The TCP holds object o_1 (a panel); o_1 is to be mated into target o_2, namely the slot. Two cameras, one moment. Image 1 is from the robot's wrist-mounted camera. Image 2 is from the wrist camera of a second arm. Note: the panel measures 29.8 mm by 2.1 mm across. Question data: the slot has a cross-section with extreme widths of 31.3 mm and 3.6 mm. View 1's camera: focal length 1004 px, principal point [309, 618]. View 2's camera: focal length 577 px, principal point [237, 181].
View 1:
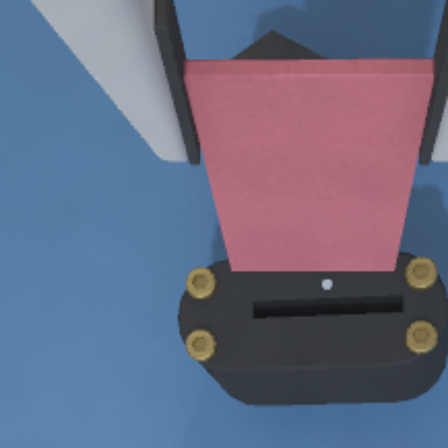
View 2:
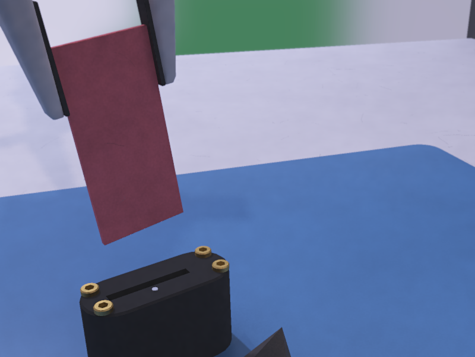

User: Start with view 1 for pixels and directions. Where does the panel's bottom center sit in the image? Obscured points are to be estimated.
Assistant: [313, 265]
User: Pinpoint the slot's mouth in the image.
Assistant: [327, 306]
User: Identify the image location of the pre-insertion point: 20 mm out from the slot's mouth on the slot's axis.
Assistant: [314, 272]
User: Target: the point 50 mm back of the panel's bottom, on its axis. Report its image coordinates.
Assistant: [310, 131]
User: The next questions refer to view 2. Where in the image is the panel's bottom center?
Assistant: [144, 227]
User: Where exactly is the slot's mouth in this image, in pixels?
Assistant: [149, 283]
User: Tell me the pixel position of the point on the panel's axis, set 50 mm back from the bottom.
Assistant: [110, 86]
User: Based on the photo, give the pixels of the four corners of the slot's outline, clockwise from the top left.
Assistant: [105, 296], [185, 268], [190, 272], [109, 300]
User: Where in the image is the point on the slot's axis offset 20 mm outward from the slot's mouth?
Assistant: [144, 233]
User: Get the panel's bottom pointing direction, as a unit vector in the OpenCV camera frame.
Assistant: [0.13, 0.89, 0.44]
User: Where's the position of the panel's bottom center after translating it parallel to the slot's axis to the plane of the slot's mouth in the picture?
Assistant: [149, 284]
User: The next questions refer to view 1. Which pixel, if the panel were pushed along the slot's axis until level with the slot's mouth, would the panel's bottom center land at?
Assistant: [327, 304]
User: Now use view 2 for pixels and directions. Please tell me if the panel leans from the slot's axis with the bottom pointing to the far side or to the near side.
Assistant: far side
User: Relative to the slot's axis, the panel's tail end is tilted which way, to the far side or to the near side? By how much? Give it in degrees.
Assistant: near side, 3 deg
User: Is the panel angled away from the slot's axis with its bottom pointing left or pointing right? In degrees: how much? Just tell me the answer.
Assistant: right, 7 deg
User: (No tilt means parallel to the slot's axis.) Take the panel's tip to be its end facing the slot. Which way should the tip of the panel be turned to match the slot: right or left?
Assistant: Left
